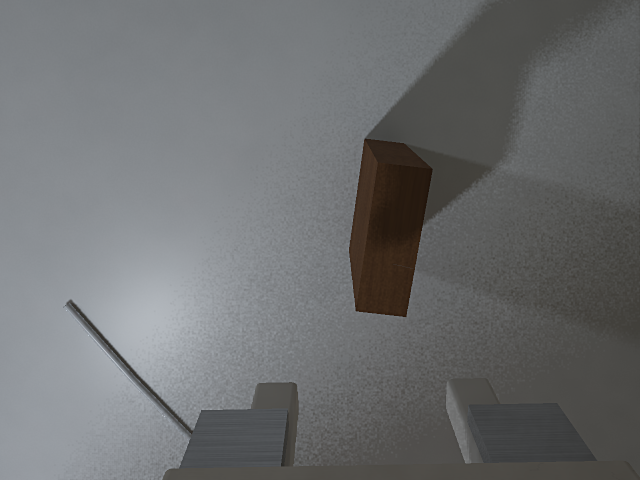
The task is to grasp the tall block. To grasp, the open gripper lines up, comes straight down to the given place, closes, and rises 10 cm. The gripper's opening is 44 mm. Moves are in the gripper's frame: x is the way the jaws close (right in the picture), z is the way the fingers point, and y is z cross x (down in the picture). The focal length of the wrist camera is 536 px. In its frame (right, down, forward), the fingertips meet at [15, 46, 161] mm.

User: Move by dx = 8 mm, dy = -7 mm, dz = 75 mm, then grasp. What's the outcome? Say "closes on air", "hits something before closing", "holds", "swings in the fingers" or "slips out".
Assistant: holds

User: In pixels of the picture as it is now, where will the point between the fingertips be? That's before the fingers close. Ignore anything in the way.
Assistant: [375, 281]

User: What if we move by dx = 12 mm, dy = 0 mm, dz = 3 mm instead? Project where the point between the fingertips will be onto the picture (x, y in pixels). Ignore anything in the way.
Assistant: [410, 387]

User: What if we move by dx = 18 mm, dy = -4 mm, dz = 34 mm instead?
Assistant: [414, 329]
